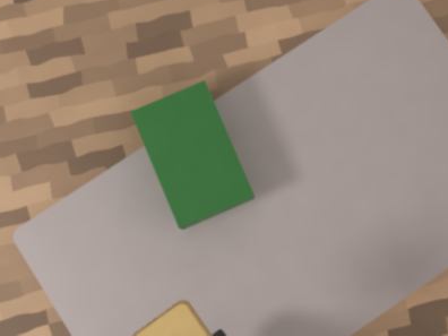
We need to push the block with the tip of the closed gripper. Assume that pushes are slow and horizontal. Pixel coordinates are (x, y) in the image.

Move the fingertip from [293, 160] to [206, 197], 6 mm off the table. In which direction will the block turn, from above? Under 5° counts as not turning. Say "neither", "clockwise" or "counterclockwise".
clockwise
